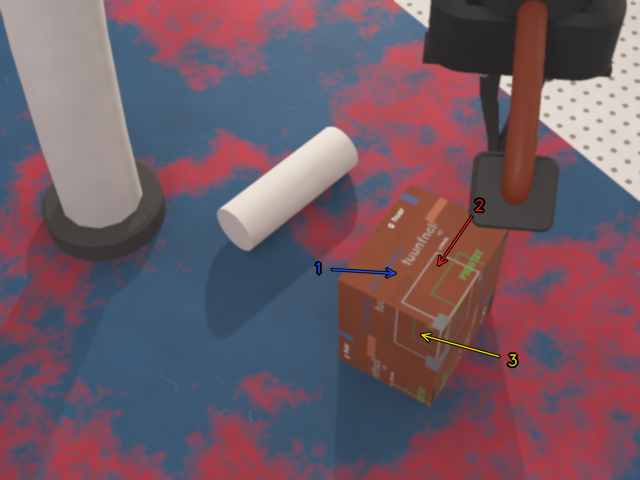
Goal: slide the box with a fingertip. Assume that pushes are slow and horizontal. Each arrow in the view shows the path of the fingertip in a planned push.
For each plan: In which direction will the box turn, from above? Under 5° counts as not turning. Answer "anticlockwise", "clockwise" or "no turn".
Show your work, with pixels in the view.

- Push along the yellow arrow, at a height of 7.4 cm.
Center of mass: [420, 295]
Path: [499, 356] to [422, 335]
Looking along the push, its line passes 4.6 cm left of the center of mass.
Pushing on the left turns it clockwise.
Answer: clockwise
